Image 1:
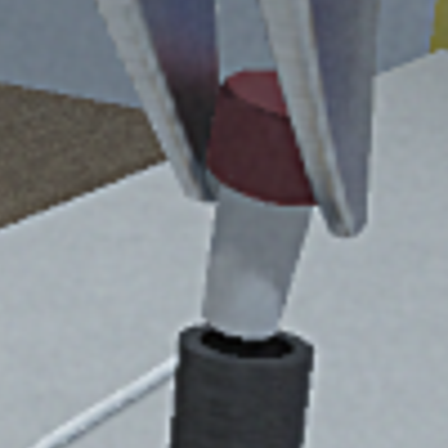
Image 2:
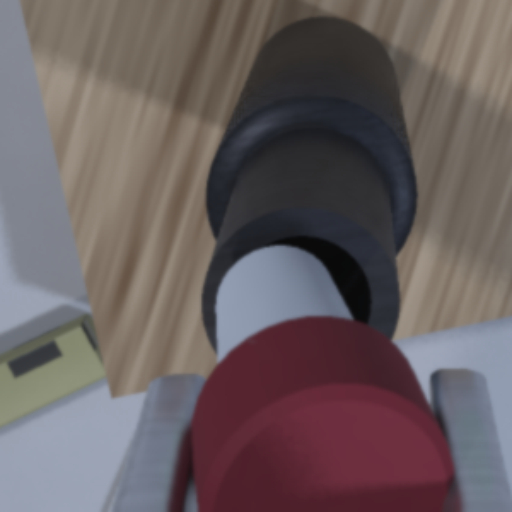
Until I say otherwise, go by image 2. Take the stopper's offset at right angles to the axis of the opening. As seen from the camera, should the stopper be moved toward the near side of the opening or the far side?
far
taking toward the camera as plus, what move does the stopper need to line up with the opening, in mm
-1.2 mm
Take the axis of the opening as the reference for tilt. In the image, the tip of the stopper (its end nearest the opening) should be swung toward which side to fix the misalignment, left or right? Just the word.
right
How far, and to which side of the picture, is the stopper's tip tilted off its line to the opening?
10° to the left
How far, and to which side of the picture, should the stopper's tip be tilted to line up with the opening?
10° to the right
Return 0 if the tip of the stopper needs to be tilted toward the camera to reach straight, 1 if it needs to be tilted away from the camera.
1
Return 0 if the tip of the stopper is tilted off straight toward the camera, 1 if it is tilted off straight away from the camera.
0
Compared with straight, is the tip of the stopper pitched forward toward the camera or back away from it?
The tip is pitched forward toward the camera.
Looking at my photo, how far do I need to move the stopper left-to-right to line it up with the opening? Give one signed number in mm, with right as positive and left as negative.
+3.0 mm
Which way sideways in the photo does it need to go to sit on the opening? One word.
right
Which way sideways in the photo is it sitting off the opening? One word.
left
